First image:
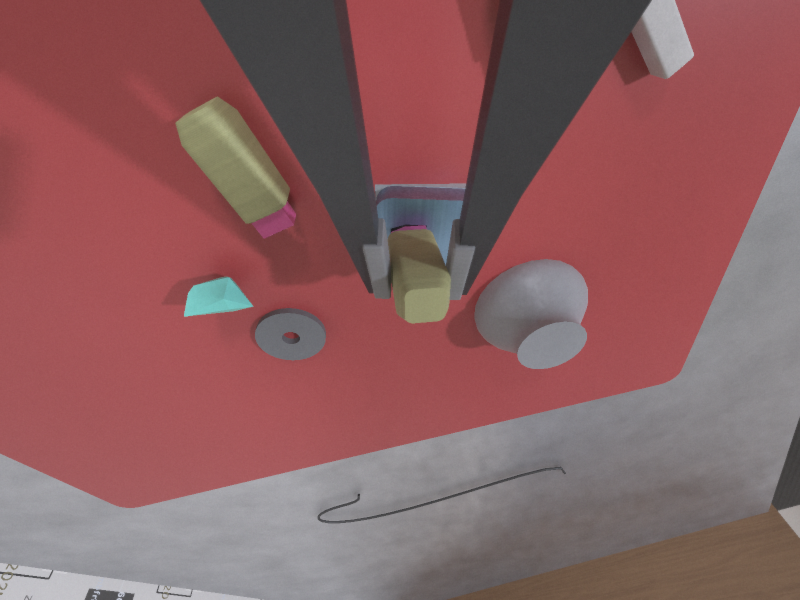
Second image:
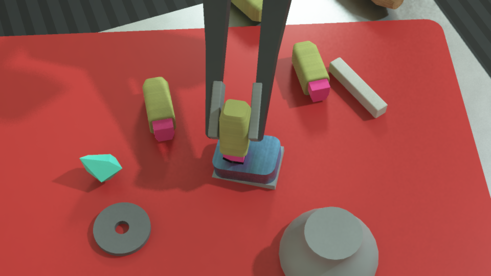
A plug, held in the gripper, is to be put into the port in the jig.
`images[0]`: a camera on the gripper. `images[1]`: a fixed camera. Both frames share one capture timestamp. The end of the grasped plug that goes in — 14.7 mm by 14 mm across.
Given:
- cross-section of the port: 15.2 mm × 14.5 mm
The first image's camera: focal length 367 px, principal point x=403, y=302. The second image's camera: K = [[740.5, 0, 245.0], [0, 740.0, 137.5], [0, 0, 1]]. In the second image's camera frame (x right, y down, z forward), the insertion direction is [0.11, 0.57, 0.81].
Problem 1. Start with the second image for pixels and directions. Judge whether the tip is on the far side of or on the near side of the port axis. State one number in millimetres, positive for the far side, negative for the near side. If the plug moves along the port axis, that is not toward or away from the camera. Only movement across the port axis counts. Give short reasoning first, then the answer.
The second image: tip at x=234, y=153, port at x=234, y=154
The first image: tip at x=408, y=241, port at x=407, y=239
Let g be the gap along the axis, d the offset away from the second image's camera, and s the offset to the right in the second image
s ≈ 0.1 mm
In the second image it looks 0.9 mm out along the axis: 0.57 g + 0.82 d = 0.9
In the first image it looks 0.7 mm out along the axis: 0.52 g - 0.81 d - 0.28 s = 0.7
Solving: g = 1.5 mm, d = 0.1 mm
Answer: +0.1

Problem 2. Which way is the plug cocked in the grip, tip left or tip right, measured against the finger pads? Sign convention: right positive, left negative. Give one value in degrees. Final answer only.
-9

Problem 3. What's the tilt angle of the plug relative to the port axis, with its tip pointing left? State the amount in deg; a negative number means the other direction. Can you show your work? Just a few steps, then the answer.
Tip at x=234, y=153
30 mm back along its center line: x=235, y=125
If it were straight, that would be at x=229, y=127
The difference has a component of 6.1 px right
At about 1.53 px/mm, that's 6.1 / 1.53 = 4.0 mm
Its back end leans asin(4.0 / 30) = 8° that way, so its tip points left
Answer: +8

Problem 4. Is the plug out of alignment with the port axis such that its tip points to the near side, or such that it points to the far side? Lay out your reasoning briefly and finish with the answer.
Tip at x=234, y=153
30 mm back along its center line: x=235, y=125
If it were straight, that would be at x=229, y=127
The difference has a component of 1.4 px to the far side
At about 1.22 px/mm, that's 1.4 / 1.22 = 1.1 mm
Its back end leans asin(1.1 / 30) = 2° that way, so its tip points to the near side
Answer: Near side

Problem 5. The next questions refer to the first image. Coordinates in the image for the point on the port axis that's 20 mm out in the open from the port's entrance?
x=408, y=266

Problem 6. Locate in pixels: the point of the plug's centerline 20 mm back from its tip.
x=414, y=264

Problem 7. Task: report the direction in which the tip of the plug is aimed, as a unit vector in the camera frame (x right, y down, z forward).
[-0.11, -0.59, 0.80]

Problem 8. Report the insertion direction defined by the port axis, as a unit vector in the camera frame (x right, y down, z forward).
[0.00, -0.66, 0.75]

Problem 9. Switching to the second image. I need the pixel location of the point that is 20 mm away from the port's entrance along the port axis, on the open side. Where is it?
x=231, y=137

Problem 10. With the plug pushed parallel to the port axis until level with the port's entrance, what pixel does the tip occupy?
x=235, y=154

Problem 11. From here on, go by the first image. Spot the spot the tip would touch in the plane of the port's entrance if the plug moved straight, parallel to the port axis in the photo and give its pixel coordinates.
x=408, y=239

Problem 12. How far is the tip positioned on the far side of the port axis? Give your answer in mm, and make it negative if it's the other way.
-0.1
